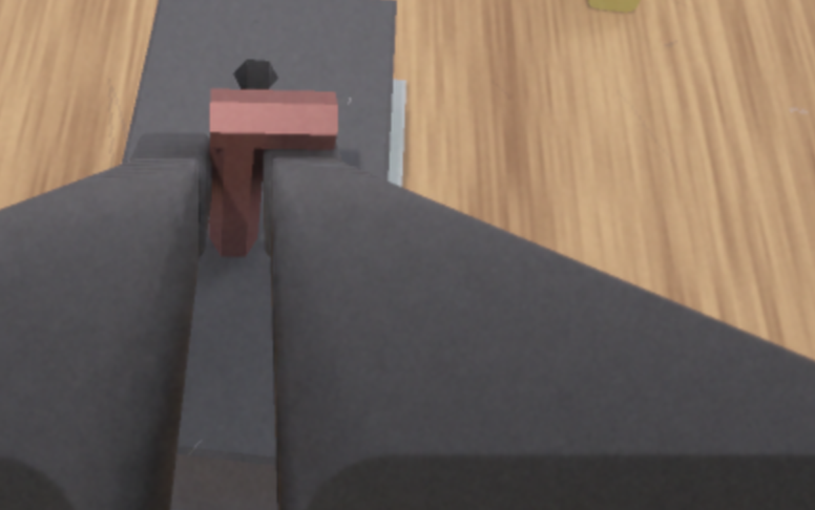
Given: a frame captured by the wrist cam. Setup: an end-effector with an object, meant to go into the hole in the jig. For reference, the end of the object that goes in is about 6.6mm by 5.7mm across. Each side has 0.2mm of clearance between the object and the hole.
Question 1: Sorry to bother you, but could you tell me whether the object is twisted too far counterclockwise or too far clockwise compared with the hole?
Counterclockwise
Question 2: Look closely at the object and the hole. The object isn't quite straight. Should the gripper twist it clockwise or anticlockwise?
clockwise
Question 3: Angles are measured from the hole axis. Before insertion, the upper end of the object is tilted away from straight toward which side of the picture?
Right
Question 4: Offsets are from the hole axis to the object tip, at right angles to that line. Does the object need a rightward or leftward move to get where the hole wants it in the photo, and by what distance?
Rightward, 3.6 mm
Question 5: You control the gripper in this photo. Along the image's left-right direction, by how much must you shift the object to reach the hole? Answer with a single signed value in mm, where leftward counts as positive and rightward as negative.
-3.6 mm
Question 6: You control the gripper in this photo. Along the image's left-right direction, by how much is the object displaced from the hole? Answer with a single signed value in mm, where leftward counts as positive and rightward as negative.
+3.6 mm
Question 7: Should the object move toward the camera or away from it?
away
